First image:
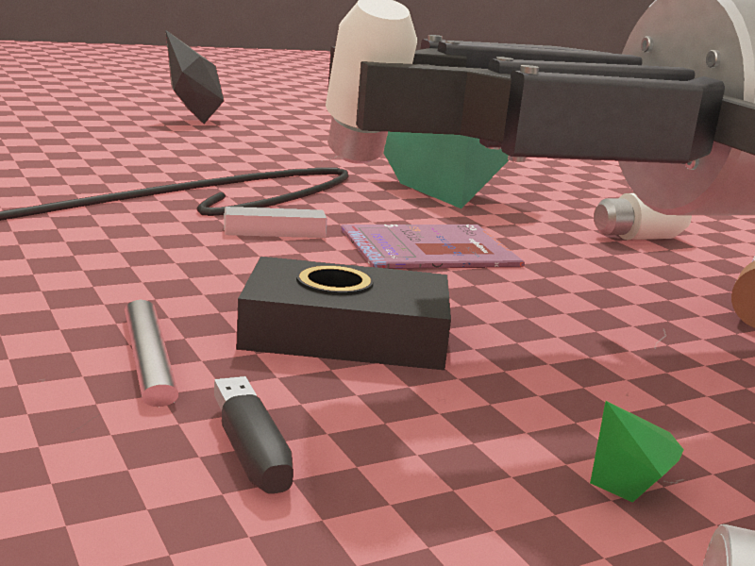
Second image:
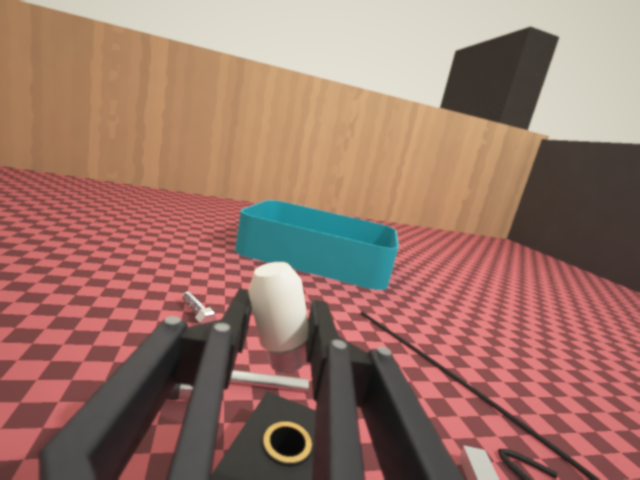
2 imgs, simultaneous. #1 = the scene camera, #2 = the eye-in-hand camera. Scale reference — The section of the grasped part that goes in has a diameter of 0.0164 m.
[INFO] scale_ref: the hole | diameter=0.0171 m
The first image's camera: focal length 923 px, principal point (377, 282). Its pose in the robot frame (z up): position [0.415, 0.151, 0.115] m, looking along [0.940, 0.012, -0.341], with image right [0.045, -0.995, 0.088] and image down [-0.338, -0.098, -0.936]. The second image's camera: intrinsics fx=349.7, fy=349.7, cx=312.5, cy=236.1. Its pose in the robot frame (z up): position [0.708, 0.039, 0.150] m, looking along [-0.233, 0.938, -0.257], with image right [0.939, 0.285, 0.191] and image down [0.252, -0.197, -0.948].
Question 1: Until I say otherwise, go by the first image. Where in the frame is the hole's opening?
(335, 277)

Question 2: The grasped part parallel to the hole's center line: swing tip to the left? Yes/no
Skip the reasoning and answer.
no

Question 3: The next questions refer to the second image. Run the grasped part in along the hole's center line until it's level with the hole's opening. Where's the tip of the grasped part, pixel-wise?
(274, 441)

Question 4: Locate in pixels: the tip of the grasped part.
(290, 364)

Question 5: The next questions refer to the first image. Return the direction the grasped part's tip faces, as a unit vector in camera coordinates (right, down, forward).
[-0.19, 0.77, 0.61]

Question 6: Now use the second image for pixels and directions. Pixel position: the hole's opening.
(287, 440)

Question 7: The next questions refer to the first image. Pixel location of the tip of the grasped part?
(354, 153)

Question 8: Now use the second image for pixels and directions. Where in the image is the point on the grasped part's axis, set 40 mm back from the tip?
(273, 278)

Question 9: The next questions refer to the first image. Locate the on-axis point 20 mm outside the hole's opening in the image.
(340, 215)

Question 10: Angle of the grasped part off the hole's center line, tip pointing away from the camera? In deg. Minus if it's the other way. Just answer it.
18

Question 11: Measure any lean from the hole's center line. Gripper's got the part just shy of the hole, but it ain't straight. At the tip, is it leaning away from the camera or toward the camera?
Away

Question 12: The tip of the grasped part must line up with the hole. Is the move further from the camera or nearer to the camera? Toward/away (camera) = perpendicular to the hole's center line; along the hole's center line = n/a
further

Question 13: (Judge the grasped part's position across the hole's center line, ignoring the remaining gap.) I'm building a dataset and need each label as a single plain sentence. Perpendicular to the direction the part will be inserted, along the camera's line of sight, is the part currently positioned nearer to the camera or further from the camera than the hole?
It is positioned nearer to the camera.

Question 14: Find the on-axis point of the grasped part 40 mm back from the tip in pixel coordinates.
(380, 22)

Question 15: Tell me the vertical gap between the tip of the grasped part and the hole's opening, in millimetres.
40.7 mm

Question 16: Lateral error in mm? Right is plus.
2.7 mm

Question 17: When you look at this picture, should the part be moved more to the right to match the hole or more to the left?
left

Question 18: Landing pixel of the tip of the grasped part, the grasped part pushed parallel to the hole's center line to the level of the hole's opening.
(343, 284)

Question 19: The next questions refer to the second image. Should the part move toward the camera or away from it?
away

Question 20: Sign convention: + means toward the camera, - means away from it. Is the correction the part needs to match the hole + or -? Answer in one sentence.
The correction is -.

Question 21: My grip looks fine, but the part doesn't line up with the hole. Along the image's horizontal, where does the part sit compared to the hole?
To the left of it.
